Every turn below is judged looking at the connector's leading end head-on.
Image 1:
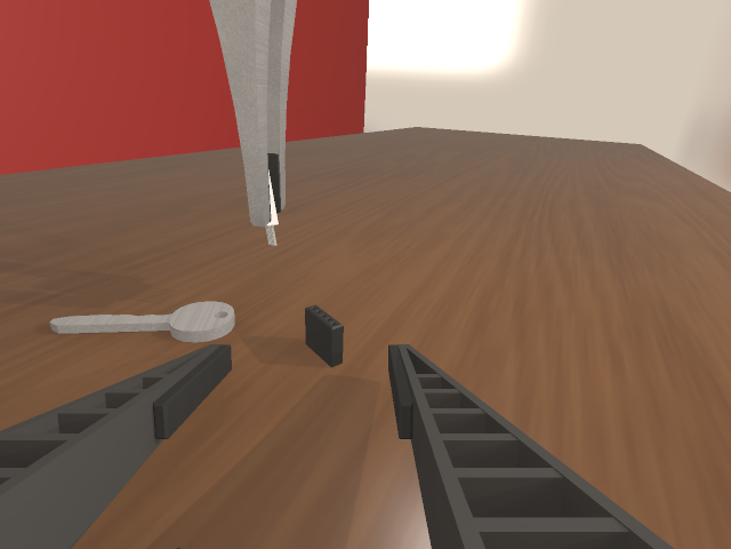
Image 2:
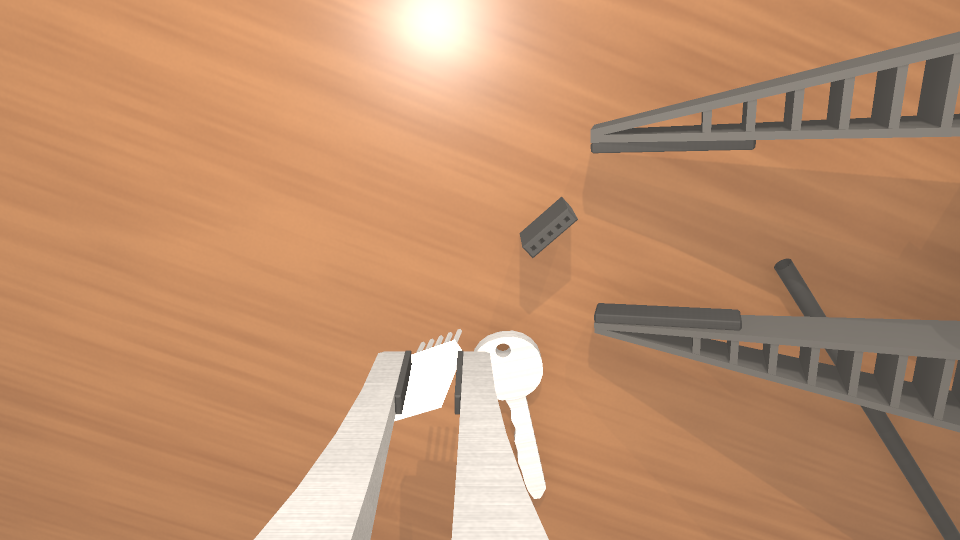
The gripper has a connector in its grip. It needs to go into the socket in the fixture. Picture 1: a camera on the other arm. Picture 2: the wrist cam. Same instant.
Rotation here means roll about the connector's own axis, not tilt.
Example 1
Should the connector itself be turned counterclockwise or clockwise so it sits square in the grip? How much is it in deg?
30.6 degrees counterclockwise
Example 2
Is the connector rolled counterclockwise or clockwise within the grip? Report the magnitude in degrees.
30.6 degrees clockwise
